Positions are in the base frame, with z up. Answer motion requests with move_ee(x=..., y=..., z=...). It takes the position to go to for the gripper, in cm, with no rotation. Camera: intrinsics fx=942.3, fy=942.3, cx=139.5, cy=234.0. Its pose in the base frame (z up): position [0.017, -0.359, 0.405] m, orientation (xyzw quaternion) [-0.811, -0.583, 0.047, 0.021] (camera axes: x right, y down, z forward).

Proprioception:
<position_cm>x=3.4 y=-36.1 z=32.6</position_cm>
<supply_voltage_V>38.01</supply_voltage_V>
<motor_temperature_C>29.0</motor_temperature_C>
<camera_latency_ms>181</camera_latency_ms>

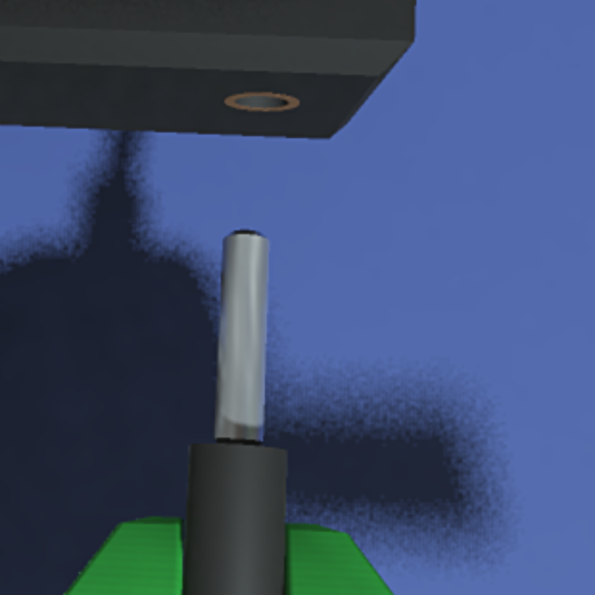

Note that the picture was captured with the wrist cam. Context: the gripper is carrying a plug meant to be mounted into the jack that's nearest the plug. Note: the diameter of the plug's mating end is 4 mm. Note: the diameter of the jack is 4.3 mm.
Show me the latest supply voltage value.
38.01 V
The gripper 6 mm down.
move_ee(x=3.4, y=-36.1, z=32.0)
